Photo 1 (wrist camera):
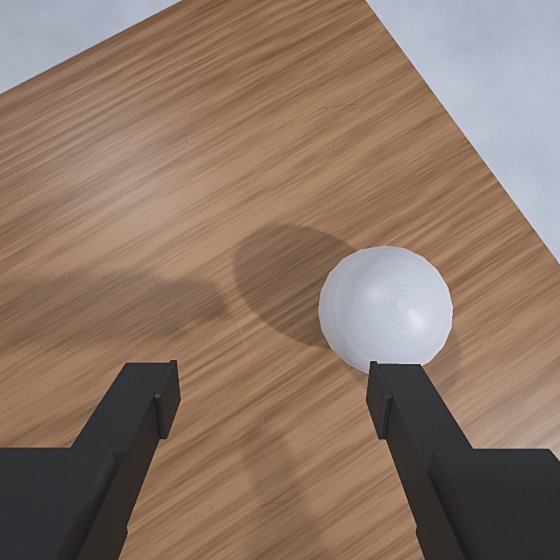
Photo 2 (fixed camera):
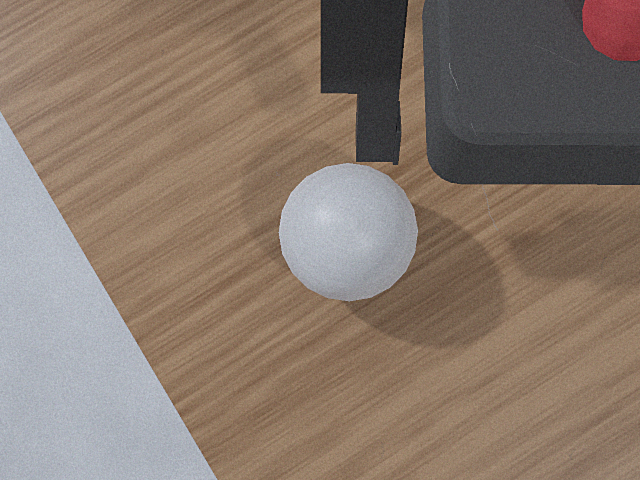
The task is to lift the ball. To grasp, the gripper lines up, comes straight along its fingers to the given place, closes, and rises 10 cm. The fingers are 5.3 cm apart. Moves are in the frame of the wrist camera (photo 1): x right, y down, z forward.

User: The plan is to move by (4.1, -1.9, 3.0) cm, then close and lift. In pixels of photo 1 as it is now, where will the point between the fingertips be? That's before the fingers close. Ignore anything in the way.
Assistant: (389, 306)

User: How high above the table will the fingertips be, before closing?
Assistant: 3.2 cm

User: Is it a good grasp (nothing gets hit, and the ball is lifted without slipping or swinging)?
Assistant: Yes

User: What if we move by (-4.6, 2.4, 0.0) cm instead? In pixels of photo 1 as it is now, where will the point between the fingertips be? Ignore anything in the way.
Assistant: (109, 466)

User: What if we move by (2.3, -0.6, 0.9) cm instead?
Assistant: (348, 353)
